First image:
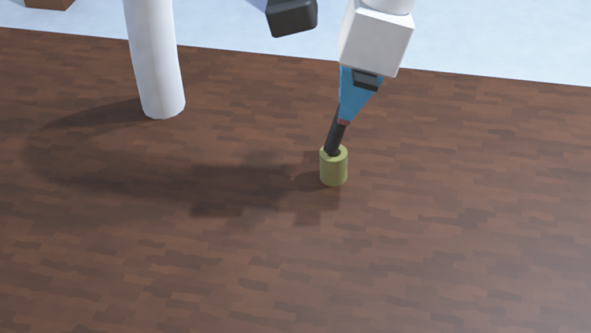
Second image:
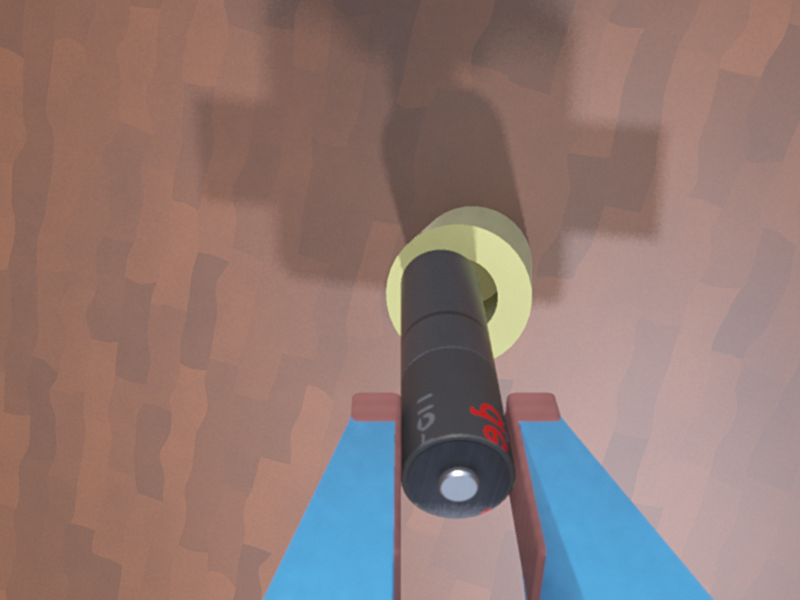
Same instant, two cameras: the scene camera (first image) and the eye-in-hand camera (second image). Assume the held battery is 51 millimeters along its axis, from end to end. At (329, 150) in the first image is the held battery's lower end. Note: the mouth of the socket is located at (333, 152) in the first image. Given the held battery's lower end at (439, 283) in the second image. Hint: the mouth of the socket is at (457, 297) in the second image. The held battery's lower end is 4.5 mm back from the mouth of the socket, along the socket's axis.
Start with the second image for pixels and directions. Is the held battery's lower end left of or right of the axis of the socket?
Left
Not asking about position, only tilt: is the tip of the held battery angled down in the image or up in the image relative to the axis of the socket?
Up
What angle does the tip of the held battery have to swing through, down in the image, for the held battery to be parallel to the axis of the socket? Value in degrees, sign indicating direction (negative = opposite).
17.6
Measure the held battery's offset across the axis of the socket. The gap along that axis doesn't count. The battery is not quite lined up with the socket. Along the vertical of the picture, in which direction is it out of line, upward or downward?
Upward
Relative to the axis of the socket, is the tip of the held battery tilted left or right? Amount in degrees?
9.6° left
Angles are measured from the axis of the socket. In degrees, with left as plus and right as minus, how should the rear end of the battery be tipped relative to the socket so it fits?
+9.6°
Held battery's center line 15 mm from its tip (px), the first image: (334, 138)
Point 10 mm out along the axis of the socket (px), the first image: (333, 144)
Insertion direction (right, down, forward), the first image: [0.04, 0.73, 0.68]
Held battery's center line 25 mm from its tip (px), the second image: (447, 363)
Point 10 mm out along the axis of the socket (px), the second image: (452, 309)
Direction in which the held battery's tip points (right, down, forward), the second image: [0.00, -0.51, 0.86]
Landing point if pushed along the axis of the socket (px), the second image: (442, 278)
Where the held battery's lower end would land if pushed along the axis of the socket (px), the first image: (329, 154)
